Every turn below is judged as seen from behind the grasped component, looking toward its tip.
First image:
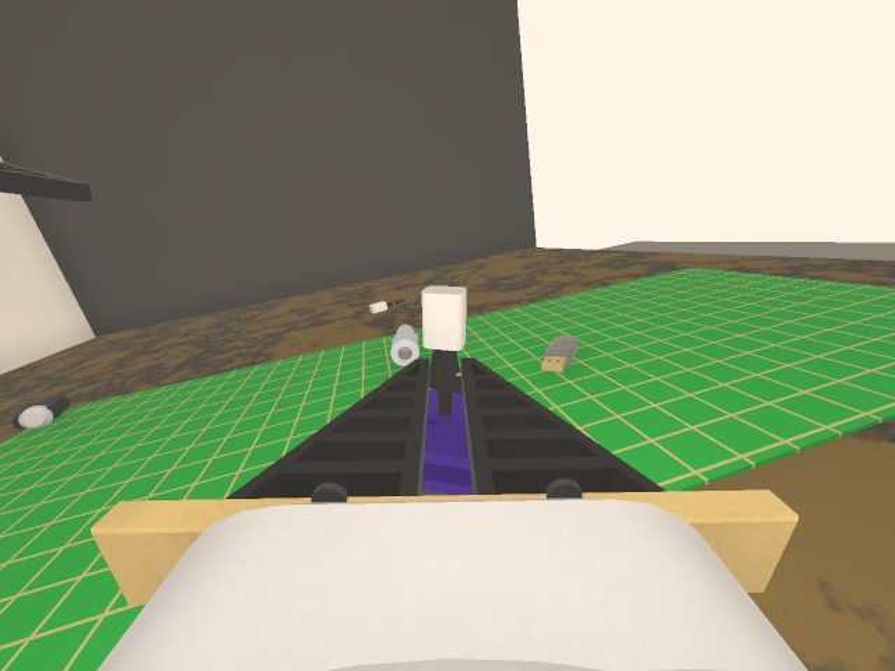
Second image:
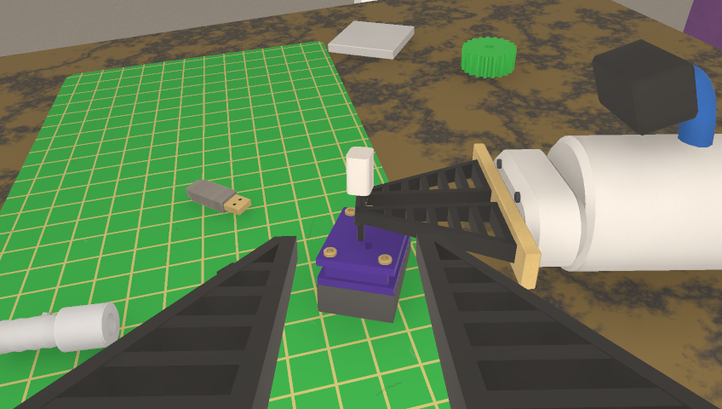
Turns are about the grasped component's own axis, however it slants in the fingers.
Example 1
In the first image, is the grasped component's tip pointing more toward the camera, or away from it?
away
